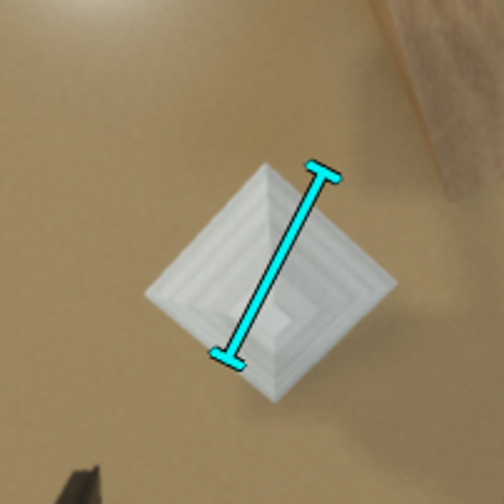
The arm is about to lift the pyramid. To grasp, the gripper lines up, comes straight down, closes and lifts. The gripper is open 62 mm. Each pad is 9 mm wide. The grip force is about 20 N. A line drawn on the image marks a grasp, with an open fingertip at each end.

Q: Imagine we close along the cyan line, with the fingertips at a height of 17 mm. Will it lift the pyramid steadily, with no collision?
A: No.
